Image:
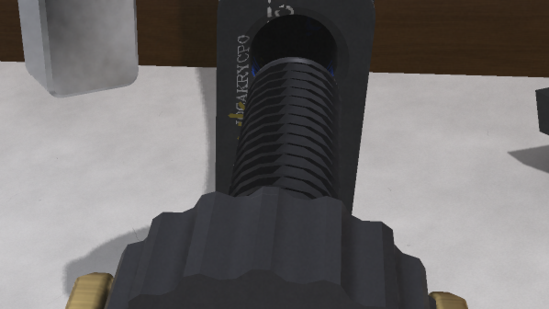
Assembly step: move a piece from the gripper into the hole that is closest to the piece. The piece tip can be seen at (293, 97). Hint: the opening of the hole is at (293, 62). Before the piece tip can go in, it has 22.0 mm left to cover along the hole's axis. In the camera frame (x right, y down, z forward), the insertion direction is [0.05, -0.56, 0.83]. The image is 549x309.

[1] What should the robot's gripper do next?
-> Tilt the piece's tail end 3 degrees right and 6 degrees toward the camera, pivoting on its tip. Move the piece 3 mm away from the camera. Then push it straight in.
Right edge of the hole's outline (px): (338, 62)
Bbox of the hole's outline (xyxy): [248, 18, 338, 103]
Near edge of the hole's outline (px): (294, 17)
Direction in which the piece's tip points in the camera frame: [0.09, -0.64, 0.76]
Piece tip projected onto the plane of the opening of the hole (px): (294, 48)
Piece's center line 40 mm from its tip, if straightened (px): (292, 230)
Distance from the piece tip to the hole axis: 3 mm
